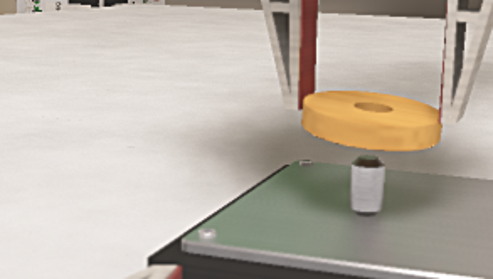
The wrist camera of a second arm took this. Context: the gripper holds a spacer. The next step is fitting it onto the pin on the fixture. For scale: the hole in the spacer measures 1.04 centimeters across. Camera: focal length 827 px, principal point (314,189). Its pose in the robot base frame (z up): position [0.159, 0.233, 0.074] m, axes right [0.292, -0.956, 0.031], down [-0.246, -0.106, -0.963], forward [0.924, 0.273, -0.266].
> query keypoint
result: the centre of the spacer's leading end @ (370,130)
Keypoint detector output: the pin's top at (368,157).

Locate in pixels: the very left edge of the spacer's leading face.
(301,122)
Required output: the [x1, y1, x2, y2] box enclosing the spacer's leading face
[301, 112, 439, 151]
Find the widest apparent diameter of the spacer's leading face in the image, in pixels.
139 px
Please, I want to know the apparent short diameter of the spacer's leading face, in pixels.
35 px
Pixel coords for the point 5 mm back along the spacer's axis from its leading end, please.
(372,112)
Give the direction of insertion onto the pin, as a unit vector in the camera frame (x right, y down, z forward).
[-0.03, 0.96, 0.27]
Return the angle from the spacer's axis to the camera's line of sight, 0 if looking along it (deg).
75 degrees
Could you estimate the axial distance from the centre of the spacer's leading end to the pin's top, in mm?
7.1 mm
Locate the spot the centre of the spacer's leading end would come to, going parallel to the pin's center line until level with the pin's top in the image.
(369,156)
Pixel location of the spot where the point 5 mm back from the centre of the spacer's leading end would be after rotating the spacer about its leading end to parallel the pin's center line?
(371,111)
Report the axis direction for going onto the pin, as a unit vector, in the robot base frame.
[0.00, 0.00, -1.00]
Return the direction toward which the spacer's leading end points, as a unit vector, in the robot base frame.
[0.04, 0.09, -1.00]
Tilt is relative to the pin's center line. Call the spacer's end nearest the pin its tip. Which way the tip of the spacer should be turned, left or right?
It should be turned to the right.
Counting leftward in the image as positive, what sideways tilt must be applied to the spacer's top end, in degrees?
4°
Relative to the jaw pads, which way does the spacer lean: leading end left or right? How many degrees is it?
left, 5 degrees
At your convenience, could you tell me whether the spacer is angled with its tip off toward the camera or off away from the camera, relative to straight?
Away
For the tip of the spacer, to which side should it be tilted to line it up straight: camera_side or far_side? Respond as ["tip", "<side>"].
["tip", "camera_side"]
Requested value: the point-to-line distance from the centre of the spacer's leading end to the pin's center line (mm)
0.6 mm
